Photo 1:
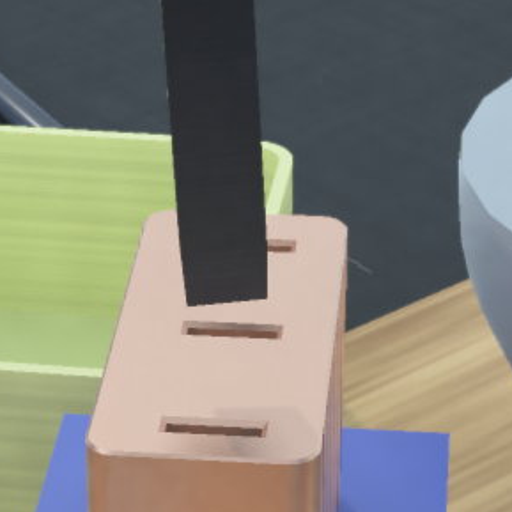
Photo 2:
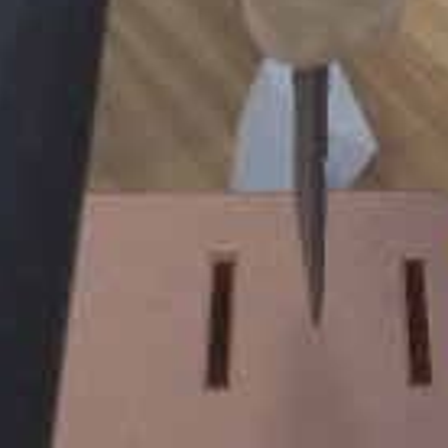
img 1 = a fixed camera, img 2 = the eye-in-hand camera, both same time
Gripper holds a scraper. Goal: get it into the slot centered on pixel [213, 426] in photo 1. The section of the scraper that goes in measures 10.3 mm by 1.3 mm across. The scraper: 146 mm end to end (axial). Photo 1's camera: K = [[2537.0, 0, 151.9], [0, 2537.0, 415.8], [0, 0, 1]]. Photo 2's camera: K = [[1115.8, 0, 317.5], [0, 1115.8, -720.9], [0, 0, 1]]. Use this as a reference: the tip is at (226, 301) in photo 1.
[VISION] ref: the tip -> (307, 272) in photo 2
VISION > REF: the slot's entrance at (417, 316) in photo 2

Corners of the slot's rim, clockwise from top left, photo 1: (166, 418), (262, 423), (260, 434), (164, 429)
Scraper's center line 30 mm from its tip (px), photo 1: (211, 69)
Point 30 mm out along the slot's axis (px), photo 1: (212, 195)
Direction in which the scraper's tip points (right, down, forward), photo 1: [0.07, 0.85, 0.52]
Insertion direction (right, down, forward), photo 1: [0.01, 0.85, 0.52]
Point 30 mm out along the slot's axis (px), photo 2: (428, 178)
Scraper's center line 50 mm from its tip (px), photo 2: (309, 37)
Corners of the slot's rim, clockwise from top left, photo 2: (404, 257), (423, 256), (432, 380), (411, 380)
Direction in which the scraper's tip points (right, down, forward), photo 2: [-0.01, 0.87, 0.49]
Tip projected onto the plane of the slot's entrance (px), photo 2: (308, 313)
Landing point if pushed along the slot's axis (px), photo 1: (226, 371)

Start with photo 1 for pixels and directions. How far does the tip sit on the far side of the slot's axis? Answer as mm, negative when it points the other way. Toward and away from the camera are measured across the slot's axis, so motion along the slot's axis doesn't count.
12.7

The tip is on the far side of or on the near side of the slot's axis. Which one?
Far side

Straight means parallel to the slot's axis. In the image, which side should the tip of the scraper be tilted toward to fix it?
Left

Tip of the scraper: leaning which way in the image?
Right

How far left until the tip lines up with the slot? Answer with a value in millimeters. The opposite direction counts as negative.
1.6

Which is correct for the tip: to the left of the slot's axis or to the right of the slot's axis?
Right

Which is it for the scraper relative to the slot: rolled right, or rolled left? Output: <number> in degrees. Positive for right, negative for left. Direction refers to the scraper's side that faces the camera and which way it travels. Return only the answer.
11

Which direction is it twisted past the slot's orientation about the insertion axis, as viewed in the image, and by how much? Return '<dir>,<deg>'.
counterclockwise,11

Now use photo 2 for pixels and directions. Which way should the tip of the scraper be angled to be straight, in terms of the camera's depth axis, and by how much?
Toward the camera, 3°

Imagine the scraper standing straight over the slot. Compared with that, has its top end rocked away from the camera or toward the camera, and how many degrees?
Toward the camera, 3 degrees.

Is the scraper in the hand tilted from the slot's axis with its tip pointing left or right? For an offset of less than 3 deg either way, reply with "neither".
neither
